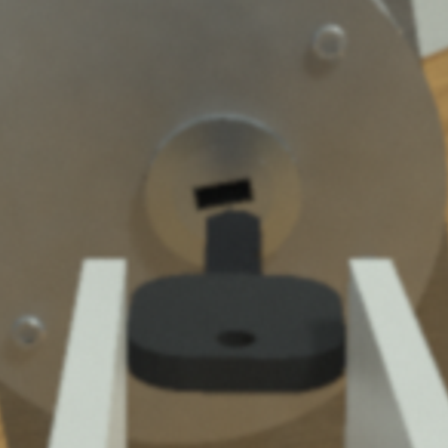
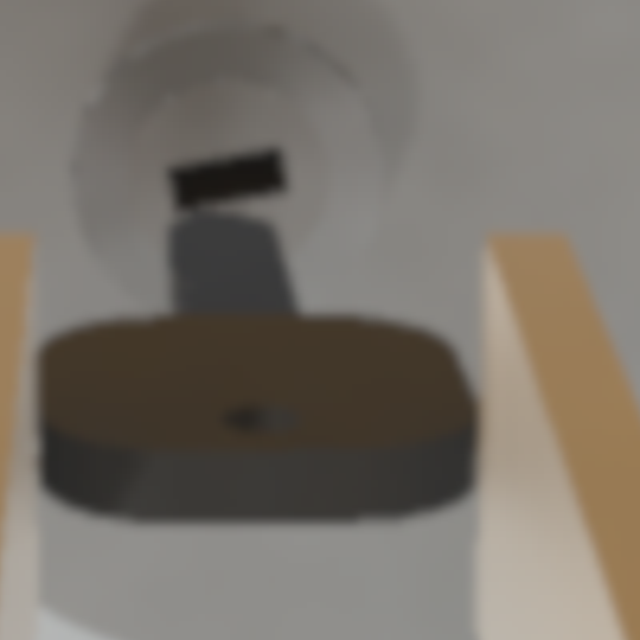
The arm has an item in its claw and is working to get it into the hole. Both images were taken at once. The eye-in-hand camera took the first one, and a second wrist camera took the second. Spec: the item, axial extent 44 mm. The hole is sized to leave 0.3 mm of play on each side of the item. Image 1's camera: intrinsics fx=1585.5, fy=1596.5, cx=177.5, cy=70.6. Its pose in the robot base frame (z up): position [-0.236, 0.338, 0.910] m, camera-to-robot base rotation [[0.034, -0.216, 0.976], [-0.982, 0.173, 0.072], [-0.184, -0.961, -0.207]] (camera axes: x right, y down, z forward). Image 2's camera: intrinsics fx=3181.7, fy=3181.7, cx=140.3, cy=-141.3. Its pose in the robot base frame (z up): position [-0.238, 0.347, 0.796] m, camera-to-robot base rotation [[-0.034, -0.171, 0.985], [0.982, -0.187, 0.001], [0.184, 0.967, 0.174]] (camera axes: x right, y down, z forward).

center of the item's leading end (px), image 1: (235, 219)
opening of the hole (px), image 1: (223, 194)
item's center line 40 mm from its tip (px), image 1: (235, 356)
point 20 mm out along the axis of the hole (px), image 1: (225, 244)
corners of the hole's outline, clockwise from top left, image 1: (192, 187), (250, 177), (254, 200), (196, 211)
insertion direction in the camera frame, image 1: [0.02, -0.21, 0.98]
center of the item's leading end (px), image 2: (213, 231)
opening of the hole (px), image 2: (228, 179)
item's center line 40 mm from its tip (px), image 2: (261, 455)
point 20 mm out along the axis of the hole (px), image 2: (243, 274)
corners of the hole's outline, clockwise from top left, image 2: (165, 166), (281, 145), (290, 192), (174, 213)
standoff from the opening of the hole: 11.0 mm
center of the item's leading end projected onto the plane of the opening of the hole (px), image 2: (206, 181)
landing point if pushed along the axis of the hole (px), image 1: (234, 193)
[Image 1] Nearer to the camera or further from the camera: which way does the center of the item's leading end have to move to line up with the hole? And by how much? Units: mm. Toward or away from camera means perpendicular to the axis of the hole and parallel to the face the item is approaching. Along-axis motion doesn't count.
further, 0.1 mm
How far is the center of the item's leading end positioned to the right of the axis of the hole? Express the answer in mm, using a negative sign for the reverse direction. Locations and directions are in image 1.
1.4
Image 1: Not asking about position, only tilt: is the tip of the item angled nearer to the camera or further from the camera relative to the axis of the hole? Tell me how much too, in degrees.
nearer, 1.2°
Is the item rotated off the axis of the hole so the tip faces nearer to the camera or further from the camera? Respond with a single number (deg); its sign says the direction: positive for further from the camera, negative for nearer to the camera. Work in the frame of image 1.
-1.2
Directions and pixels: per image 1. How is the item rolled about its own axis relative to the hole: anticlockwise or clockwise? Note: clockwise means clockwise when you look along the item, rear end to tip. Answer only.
clockwise
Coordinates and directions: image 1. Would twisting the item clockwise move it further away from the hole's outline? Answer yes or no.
Yes
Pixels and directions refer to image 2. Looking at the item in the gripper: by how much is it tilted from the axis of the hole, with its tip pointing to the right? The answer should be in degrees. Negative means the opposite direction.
-1.2
